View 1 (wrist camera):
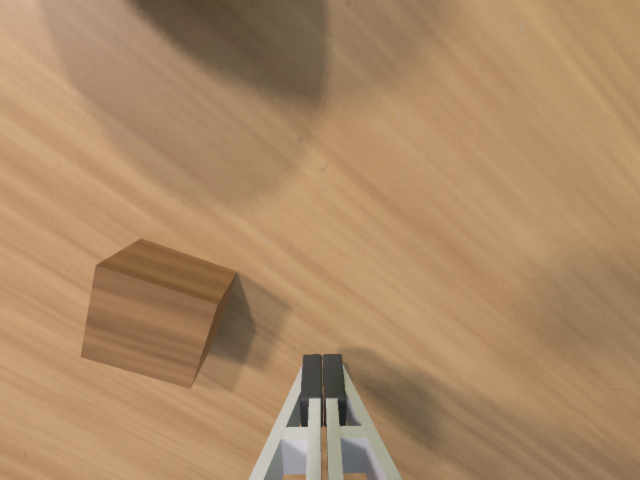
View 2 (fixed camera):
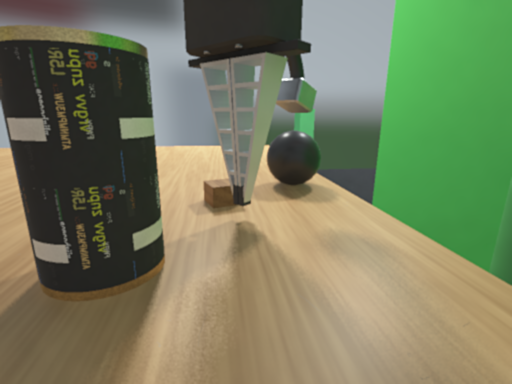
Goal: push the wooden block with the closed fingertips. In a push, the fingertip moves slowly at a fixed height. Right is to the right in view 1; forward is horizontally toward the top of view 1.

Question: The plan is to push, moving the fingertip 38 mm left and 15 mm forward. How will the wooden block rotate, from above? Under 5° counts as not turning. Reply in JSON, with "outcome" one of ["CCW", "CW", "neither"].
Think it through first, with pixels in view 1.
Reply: The push goes from [322, 366] to [198, 328].
In view 1, it goes mostly left.
The center of mass is at [164, 310]. Projected to the push's height, it's at [160, 315].
The push's line passes through the center of mass.
Pushing left, through the center of mass, slides it with almost no turn.
Answer: {"outcome": "neither"}

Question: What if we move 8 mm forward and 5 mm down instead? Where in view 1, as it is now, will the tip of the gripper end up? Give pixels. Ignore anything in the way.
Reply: [321, 334]

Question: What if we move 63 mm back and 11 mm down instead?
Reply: [321, 469]

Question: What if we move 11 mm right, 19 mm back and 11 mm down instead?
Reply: [351, 385]

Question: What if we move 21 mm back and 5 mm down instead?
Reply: [322, 404]
